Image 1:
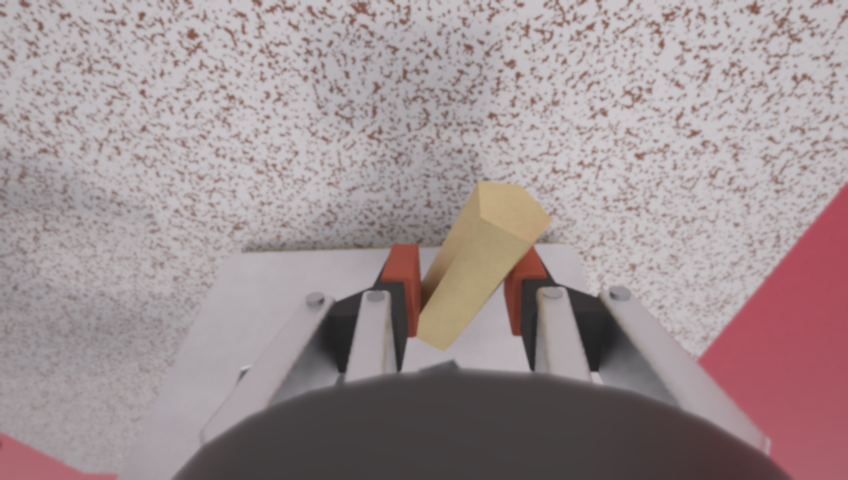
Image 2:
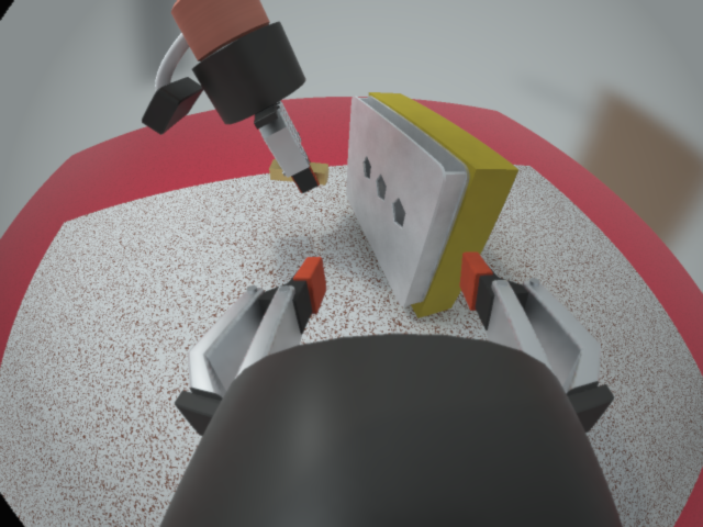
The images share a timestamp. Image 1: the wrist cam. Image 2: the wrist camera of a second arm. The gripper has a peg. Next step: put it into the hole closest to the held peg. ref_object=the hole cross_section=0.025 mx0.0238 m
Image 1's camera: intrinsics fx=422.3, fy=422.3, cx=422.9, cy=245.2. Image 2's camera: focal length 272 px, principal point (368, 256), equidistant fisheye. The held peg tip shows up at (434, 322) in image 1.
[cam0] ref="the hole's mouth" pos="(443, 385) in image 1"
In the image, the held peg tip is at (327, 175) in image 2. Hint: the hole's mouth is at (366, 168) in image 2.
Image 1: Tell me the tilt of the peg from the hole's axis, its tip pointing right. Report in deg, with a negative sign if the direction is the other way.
-23
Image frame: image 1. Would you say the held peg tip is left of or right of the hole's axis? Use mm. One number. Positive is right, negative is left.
-0.5
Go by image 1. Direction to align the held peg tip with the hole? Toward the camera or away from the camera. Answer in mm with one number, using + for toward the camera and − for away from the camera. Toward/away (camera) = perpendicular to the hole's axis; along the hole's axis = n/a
+3.1
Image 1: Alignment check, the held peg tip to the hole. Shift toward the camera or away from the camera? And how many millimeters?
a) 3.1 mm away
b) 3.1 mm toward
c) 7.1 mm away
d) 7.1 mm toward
b
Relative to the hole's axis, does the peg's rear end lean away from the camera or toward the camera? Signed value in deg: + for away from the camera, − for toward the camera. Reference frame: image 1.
-5
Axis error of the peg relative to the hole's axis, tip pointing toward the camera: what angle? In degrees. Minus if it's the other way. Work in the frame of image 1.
-5
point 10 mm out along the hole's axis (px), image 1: (442, 374)
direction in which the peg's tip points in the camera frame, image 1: [-0.32, 0.63, 0.71]
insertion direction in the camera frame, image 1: [0.08, 0.69, 0.72]
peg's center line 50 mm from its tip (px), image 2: (279, 170)
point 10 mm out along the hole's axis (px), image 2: (357, 169)
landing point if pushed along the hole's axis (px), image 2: (366, 171)
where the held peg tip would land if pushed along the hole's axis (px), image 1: (441, 378)
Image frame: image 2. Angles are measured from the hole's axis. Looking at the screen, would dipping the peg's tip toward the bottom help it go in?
No
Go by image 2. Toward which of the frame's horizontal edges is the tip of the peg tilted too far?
Toward the bottom edge
